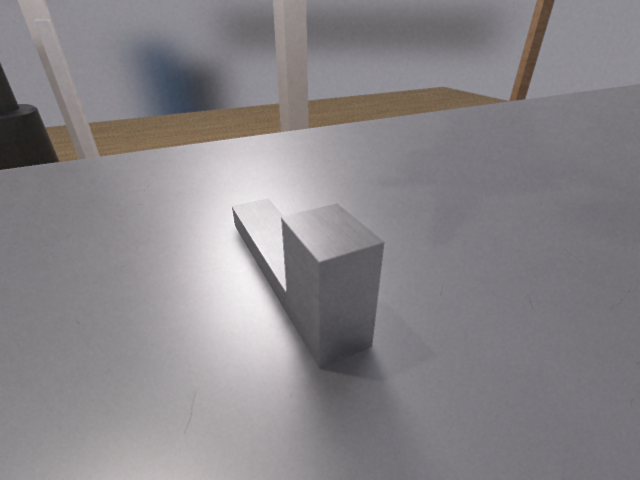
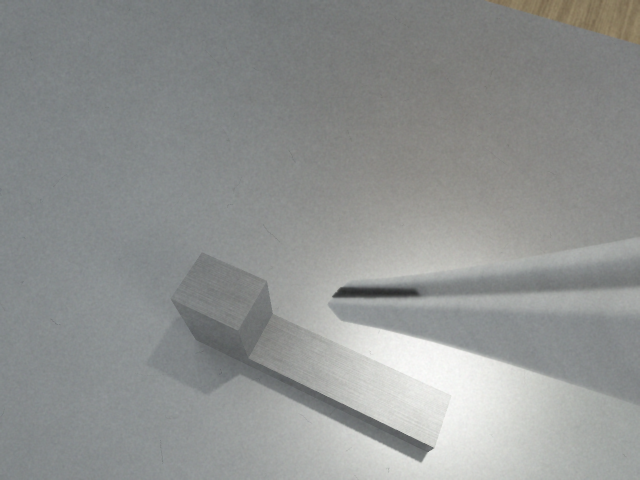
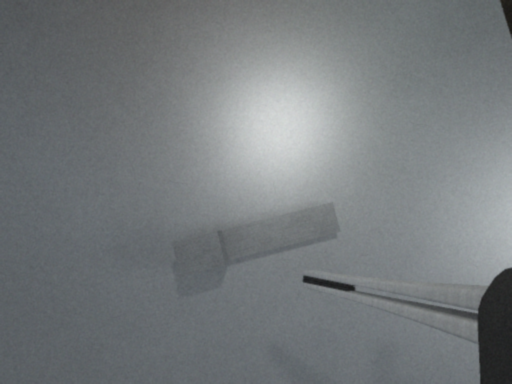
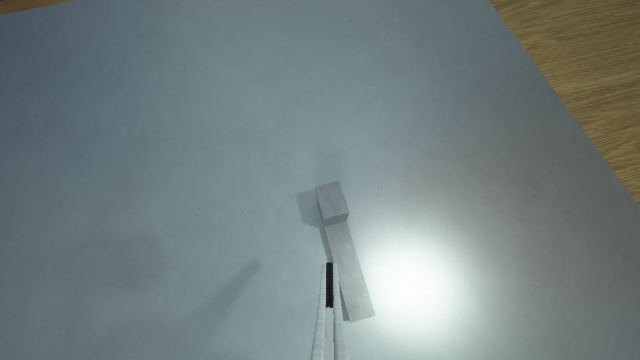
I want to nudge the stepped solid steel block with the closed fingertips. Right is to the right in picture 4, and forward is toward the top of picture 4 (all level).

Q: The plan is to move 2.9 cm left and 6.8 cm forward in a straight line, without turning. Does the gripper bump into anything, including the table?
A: No
